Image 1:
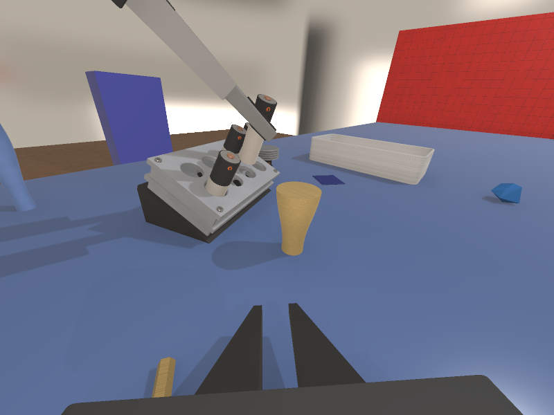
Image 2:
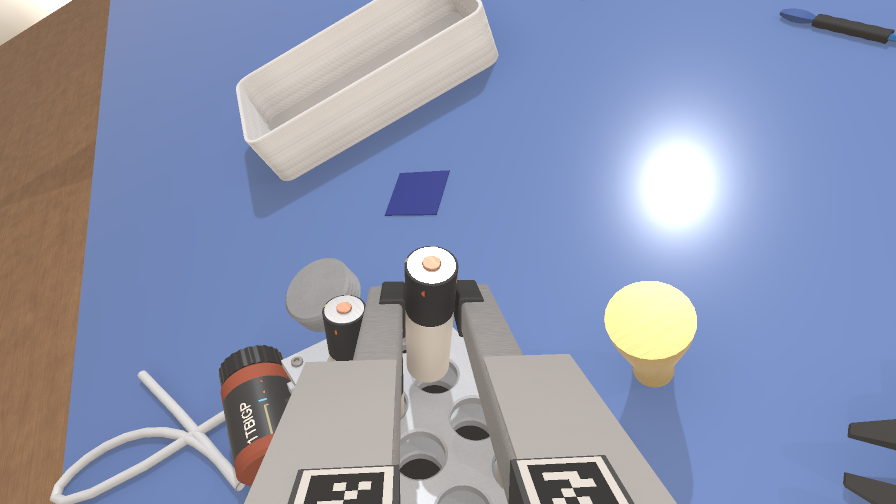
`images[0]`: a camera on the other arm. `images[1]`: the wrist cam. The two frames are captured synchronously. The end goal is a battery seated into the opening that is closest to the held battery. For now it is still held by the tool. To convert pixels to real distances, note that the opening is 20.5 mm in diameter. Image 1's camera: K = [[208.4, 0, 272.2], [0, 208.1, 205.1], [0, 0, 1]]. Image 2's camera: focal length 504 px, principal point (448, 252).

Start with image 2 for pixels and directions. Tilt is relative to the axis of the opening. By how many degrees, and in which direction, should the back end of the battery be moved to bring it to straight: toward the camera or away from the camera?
9°, away from the camera

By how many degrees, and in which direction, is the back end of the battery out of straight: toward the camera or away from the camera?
9°, toward the camera

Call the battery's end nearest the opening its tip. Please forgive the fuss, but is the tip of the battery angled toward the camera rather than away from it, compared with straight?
No

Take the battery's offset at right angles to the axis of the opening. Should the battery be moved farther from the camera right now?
Yes

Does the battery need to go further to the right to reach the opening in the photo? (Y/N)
Y

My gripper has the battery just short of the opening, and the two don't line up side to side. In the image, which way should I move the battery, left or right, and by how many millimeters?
Right, 3.5 mm
